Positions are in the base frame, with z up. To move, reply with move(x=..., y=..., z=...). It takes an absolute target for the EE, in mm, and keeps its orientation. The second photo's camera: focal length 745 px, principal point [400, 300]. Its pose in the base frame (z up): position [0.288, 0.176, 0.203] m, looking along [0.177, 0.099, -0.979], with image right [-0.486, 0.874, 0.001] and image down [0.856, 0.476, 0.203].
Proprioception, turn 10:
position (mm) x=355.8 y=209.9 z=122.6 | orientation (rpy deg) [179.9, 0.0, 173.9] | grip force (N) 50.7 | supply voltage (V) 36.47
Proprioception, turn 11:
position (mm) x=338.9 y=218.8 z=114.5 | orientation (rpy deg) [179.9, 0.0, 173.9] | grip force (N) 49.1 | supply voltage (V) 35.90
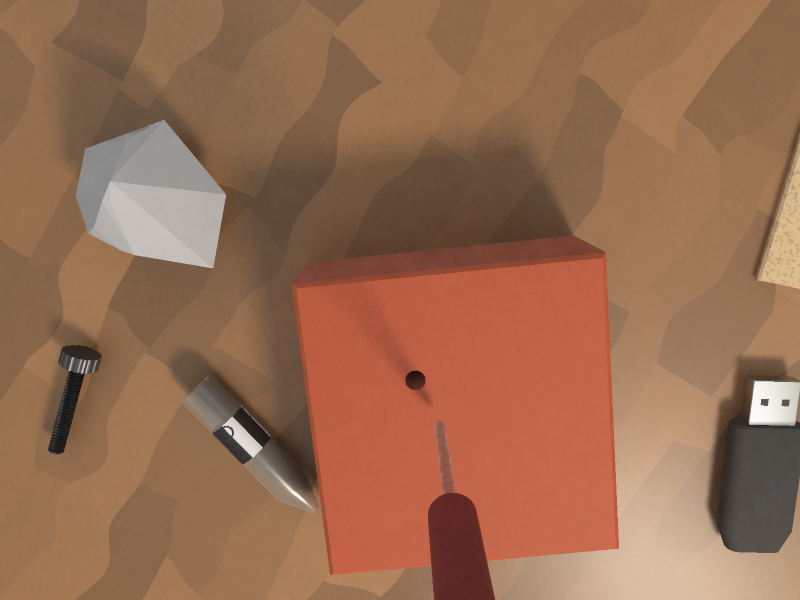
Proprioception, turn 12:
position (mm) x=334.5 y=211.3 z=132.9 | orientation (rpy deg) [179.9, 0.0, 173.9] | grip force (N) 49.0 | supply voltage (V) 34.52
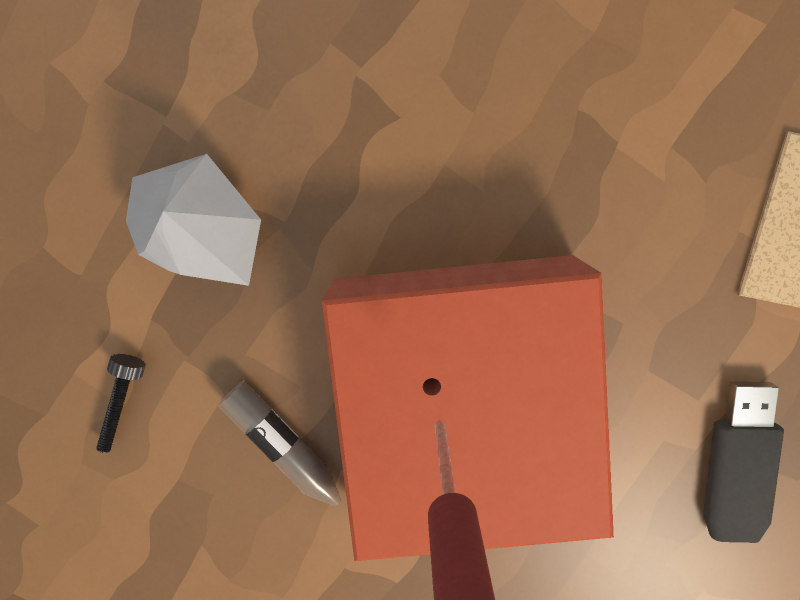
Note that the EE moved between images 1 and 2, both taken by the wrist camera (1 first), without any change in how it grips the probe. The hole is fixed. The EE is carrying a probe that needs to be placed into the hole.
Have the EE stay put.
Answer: move(x=334.5, y=211.3, z=132.9)
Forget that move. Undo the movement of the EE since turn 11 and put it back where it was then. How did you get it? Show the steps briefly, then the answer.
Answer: Now at x=334.5 y=211.3 z=132.9
Move by x=4.4 y=7.5 z=-18.4
x: 334.5 + 4.4 = 338.9
y: 211.3 + 7.5 = 218.8
z: 132.9 - 18.4 = 114.5
Answer: move(x=338.9, y=218.8, z=114.5)
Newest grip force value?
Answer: 49.0 N
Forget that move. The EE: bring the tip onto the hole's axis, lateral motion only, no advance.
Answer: move(x=334.3, y=210.5, z=132.9)
